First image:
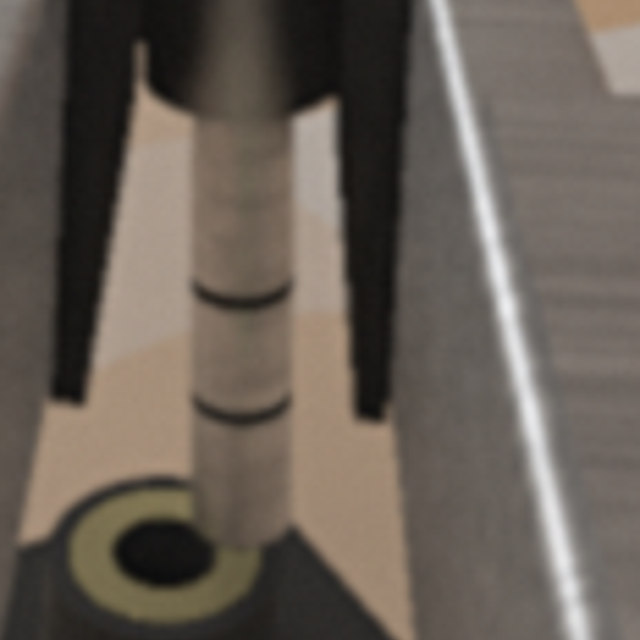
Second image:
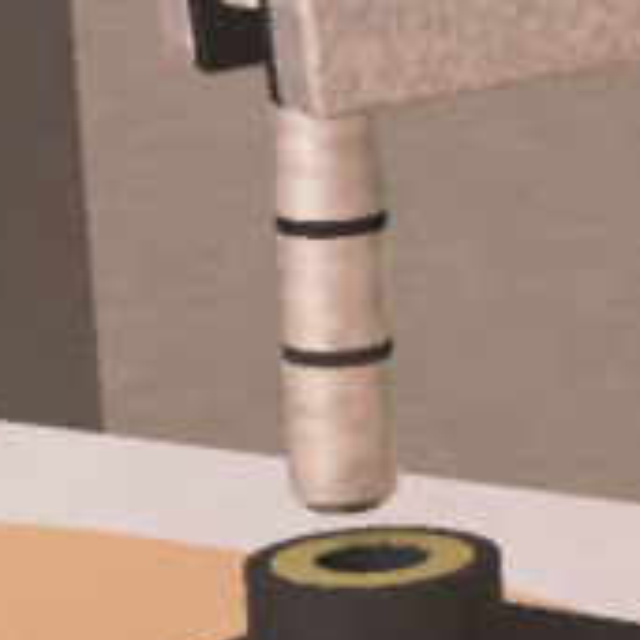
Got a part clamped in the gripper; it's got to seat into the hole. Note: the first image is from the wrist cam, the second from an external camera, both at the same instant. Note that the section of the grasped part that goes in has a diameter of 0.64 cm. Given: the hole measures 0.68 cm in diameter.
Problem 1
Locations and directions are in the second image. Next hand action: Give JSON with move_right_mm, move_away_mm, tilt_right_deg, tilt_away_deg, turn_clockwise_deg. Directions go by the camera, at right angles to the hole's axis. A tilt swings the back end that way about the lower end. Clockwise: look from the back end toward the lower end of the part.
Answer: {"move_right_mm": 1.4, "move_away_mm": -4.5, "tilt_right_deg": -1, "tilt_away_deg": 2, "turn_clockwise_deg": 0}

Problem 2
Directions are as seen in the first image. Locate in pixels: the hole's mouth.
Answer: (164, 552)

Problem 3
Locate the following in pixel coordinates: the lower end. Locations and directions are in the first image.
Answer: (241, 526)

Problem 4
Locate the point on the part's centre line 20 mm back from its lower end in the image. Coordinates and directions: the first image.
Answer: (242, 229)

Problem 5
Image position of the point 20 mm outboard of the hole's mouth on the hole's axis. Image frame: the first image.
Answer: (177, 258)

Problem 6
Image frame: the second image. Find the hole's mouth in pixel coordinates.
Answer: (372, 558)

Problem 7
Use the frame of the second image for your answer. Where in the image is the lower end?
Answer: (344, 503)

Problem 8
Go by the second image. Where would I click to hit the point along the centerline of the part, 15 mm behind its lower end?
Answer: (332, 251)

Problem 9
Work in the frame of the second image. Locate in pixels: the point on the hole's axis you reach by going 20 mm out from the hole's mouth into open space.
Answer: (352, 214)

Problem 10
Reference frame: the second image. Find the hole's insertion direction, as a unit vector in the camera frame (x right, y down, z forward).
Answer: [0.06, 0.94, 0.33]

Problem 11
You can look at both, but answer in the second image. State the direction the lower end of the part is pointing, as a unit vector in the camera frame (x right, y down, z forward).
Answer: [0.05, 0.93, 0.37]

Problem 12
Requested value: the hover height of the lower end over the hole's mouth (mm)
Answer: 2 mm

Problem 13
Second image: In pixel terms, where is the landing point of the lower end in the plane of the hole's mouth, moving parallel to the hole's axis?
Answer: (347, 540)

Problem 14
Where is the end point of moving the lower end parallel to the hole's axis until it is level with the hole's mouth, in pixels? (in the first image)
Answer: (239, 557)
